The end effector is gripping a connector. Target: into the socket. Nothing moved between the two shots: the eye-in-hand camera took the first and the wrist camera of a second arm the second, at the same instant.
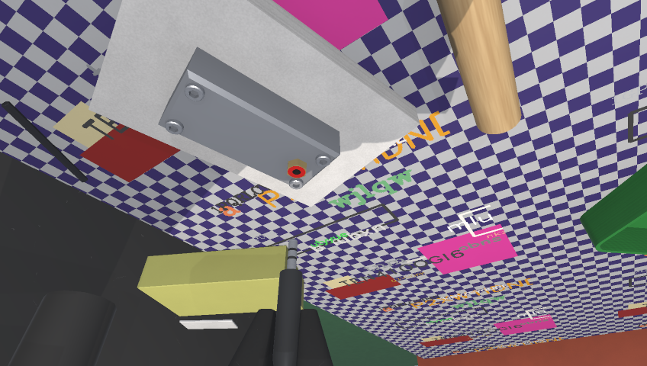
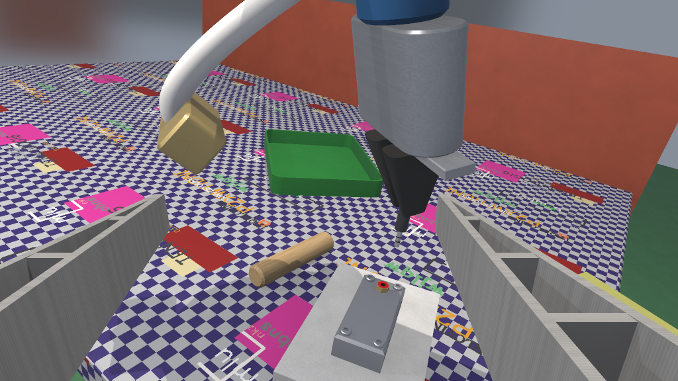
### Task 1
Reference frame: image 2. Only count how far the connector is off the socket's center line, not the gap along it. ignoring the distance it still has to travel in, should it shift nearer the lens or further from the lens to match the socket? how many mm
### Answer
nearer the lens, 1.9 mm
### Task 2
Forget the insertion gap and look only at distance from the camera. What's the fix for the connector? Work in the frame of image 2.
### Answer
Move it toward the camera.
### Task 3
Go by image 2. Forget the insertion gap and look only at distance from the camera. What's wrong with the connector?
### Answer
Too far from the camera.
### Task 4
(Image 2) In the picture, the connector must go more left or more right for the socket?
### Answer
More left
